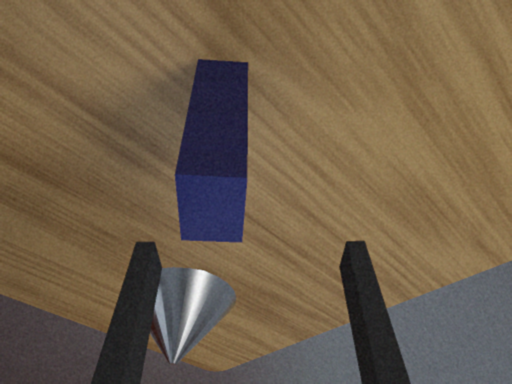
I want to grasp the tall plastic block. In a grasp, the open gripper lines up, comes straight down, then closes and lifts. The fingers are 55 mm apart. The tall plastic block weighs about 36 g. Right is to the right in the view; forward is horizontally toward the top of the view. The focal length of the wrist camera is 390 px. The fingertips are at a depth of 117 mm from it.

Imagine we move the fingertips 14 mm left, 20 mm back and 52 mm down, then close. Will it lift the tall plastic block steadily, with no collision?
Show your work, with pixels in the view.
Open fingertips: [153, 184] and [281, 184]
Their height above the table: 26 mm
Way in: clear.
Between the pads: nothing. They close 7 mm to the side of it.
Answer: No

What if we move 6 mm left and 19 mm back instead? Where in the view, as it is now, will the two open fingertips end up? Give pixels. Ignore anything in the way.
[151, 289] and [316, 288]

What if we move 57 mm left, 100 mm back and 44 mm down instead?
[100, 296] and [199, 296]
